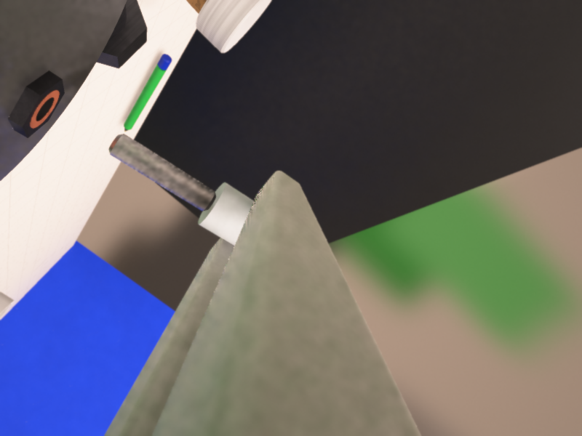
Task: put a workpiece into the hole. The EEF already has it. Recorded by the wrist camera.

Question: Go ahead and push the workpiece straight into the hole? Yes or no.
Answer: No. Shift the workpiece 0.0012 m toward the bottom of the picture and 0.0011 m to the near side. Then slide it straight in.
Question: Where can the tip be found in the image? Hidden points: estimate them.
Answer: (113,142)
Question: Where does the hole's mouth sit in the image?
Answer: (44,109)
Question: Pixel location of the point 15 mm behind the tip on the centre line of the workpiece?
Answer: (196,193)
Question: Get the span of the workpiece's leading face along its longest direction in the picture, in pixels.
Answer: 18
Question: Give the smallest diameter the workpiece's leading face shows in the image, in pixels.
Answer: 2
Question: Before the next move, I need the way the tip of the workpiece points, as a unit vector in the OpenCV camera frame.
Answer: [-0.79, -0.52, -0.33]
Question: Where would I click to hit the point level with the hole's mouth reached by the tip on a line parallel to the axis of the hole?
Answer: (51,103)
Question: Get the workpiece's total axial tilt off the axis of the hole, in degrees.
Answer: 0
